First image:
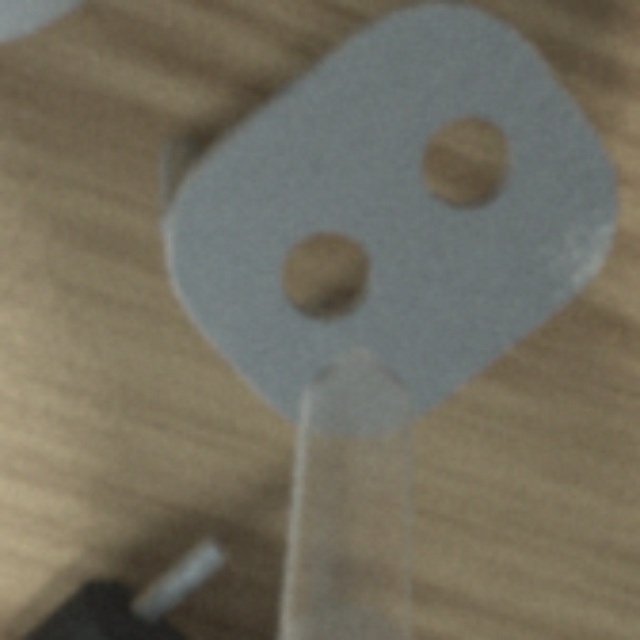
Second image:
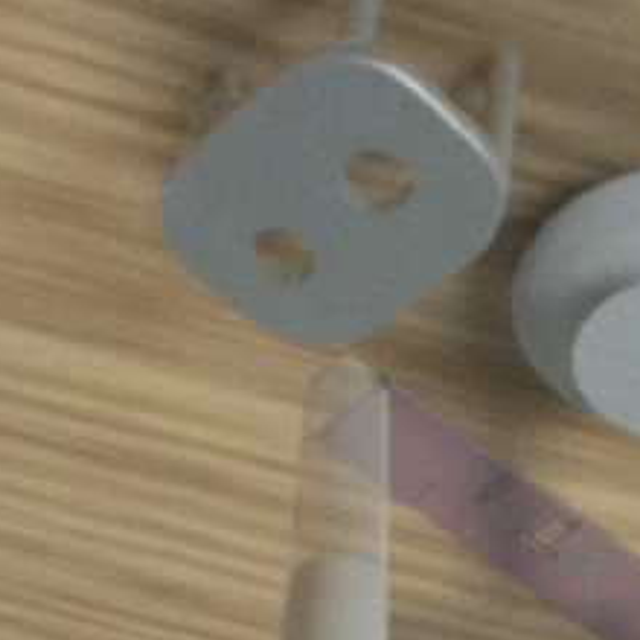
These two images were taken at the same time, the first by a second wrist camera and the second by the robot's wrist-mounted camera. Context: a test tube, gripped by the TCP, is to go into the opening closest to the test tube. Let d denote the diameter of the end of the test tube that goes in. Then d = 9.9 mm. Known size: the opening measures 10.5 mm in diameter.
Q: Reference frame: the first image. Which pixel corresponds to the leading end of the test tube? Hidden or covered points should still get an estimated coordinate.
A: [358, 359]
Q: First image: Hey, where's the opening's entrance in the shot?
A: [327, 276]
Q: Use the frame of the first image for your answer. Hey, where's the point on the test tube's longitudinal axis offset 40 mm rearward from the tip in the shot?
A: [347, 615]
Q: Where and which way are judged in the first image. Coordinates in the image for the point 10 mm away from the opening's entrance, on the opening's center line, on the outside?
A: [335, 304]
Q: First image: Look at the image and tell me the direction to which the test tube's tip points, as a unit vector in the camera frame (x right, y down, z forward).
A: [0.02, -0.55, 0.84]
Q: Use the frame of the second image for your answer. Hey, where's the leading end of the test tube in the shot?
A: [347, 363]
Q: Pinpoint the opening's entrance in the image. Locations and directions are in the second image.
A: [375, 182]
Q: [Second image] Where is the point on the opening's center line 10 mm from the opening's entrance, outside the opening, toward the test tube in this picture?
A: [367, 224]
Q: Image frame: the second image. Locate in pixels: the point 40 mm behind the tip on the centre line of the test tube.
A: [338, 561]
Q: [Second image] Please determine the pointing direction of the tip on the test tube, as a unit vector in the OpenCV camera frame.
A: [0.02, -0.55, 0.84]
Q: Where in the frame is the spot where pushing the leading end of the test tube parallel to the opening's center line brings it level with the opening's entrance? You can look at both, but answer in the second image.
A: [379, 200]
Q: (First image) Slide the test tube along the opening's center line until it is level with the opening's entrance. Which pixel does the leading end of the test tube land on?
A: [325, 251]
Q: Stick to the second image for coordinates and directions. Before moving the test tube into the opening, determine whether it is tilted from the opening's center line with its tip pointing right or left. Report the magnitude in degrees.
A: left, 4°
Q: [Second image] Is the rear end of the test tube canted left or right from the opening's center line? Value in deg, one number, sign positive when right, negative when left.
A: 4
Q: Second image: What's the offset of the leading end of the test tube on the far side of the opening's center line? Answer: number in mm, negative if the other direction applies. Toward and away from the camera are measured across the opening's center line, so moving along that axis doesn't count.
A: 3
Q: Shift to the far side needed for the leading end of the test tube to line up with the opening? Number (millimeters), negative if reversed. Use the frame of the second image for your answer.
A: -3
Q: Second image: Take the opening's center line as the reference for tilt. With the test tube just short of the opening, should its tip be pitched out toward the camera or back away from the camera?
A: Out toward the camera
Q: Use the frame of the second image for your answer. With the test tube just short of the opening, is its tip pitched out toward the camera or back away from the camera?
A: Back away from the camera
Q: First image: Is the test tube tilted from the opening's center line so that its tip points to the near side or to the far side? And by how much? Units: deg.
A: near side, 8°
